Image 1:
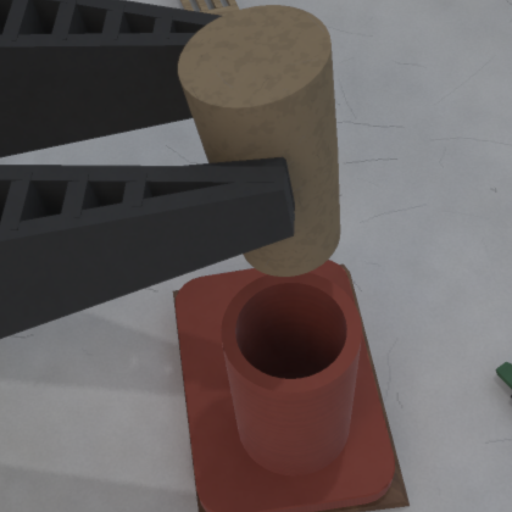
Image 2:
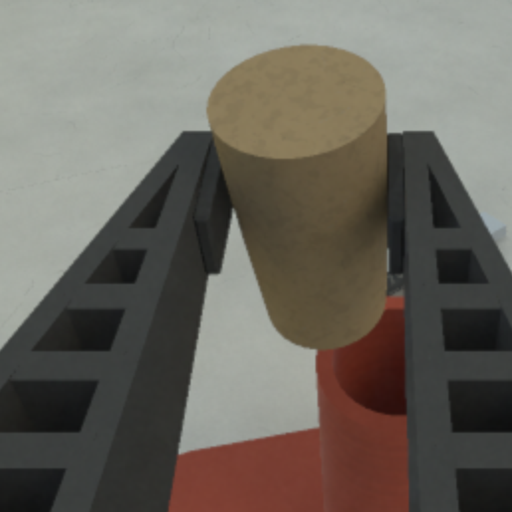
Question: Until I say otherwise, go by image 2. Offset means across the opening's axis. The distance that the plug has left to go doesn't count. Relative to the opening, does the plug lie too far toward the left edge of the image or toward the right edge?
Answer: It lies too far toward the left edge.
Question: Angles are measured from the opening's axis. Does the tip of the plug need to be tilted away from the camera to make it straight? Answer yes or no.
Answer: no
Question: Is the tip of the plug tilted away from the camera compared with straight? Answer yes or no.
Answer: yes
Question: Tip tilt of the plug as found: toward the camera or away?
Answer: As found, the tip is tilted 7° away from the camera.
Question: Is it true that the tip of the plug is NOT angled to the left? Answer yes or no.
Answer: yes
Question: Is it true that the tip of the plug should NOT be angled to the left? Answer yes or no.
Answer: no
